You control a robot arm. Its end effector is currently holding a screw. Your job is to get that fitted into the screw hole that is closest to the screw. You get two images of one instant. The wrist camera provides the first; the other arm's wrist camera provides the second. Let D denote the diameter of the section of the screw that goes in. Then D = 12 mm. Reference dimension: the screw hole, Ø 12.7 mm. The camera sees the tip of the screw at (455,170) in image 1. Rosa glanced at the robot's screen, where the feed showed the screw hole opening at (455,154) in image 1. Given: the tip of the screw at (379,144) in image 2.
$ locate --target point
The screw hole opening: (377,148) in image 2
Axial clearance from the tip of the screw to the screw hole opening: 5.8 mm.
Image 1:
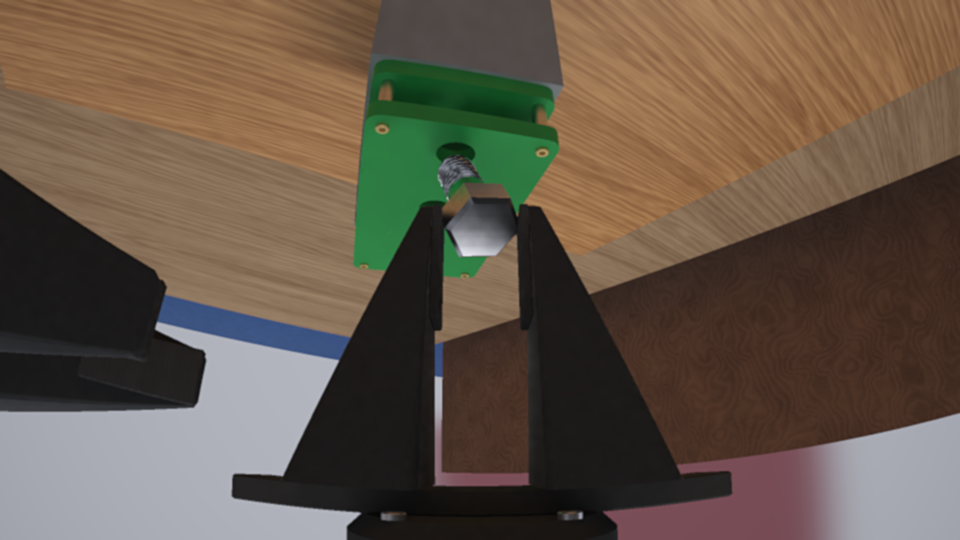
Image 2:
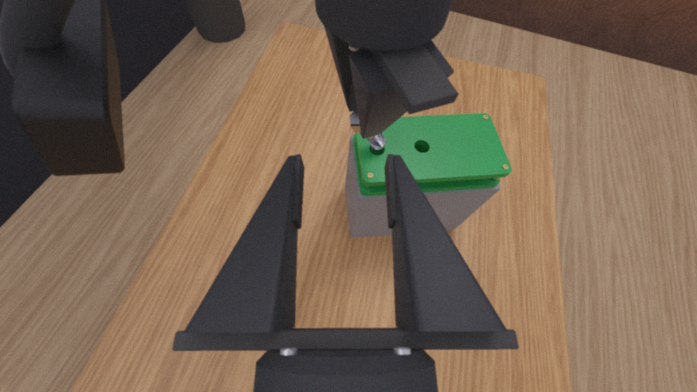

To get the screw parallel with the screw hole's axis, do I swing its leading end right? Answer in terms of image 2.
no
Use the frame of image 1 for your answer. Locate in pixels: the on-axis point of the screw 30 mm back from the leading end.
(481,222)
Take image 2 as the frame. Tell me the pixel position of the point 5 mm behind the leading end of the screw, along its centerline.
(376,140)
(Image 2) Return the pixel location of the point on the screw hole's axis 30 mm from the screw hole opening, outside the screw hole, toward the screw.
(383,124)
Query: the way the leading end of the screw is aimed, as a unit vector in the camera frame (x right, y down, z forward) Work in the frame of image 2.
[0.47, 0.48, 0.74]
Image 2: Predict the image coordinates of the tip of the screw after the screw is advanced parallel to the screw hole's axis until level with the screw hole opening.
(378,148)
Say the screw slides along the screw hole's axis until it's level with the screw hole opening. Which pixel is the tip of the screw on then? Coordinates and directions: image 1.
(455,155)
